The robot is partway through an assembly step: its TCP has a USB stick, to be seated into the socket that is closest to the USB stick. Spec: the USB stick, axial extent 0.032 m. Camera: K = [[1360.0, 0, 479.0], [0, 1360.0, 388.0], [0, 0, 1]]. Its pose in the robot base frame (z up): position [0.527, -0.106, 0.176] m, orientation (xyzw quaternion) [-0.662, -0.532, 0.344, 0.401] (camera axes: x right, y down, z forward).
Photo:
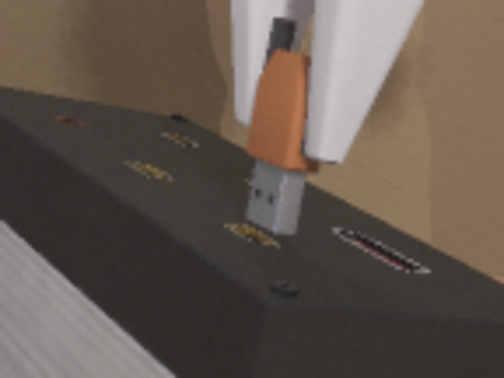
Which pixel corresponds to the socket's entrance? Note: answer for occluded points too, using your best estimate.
(250, 234)
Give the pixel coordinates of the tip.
(270, 227)
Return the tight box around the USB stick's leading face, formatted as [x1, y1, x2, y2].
[245, 219, 295, 236]
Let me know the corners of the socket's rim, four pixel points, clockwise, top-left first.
(225, 224), (248, 227), (276, 245), (253, 242)
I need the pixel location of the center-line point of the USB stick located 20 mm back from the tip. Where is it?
(289, 120)
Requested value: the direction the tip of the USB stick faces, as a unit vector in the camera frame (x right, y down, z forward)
[-0.21, 0.95, 0.23]
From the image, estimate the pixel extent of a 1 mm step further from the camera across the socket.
1.0
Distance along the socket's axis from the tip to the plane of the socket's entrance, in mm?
2.2 mm
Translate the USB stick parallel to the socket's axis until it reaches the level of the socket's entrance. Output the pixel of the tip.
(267, 239)
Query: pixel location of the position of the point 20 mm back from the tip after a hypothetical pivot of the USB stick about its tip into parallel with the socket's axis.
(292, 121)
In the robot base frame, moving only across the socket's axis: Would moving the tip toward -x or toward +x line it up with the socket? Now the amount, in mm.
Hard to tell from this view: probably between 7.0 mm -x and 6.0 mm +x. I'd look again from closer, or from another side.
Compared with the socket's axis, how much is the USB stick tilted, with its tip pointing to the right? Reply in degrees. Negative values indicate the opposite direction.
2
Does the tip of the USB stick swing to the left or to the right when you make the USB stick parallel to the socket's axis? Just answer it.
left
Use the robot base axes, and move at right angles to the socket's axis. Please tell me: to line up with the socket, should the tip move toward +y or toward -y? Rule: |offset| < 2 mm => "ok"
-y
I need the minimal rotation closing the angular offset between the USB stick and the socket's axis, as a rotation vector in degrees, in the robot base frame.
[-2, 2, -1]
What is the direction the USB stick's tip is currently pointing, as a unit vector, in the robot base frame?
[0.17, -0.27, -0.95]
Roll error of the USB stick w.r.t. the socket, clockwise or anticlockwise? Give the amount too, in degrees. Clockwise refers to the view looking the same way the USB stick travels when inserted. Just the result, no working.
0 deg
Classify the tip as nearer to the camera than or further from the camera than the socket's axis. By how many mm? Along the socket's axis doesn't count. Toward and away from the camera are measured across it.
Hard to tell from this view: probably between 10.0 mm nearer and 5.0 mm further. I'd look again from closer, or from another side.
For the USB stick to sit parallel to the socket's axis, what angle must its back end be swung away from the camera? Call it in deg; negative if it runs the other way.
-2
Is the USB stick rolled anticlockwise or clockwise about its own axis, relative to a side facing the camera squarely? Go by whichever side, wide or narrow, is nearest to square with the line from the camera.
anticlockwise
